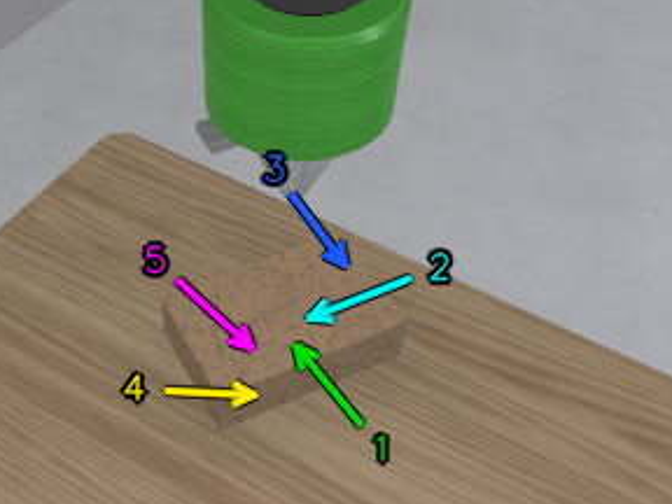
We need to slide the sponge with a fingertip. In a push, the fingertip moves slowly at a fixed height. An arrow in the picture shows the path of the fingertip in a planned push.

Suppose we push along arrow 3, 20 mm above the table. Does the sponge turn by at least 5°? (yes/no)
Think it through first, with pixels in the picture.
The push goes from (292, 195) to (344, 264).
In the picture, it goes mostly down.
The center of mass is at (282, 326). Projected to the push's height, it's at (283, 316).
The push's line passes right of the center of mass.
Pushing down, right of the center of mass, turns it clockwise.
Answer: yes
